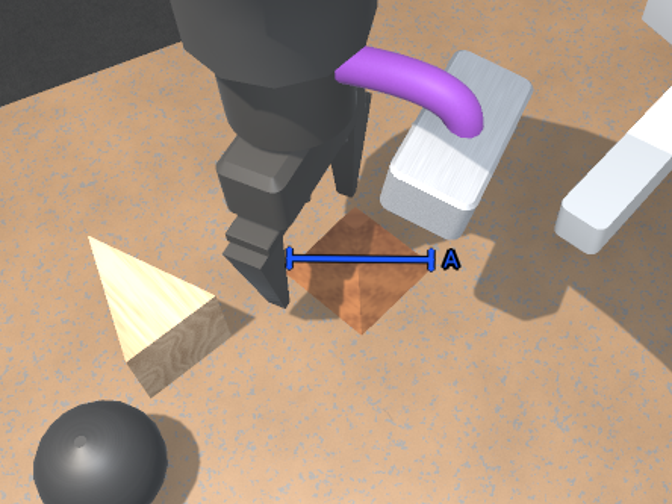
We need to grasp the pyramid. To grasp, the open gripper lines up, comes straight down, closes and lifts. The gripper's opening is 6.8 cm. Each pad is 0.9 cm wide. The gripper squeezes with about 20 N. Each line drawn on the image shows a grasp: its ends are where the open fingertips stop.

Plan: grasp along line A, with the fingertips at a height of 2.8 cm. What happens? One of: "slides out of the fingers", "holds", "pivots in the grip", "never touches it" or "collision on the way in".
slides out of the fingers
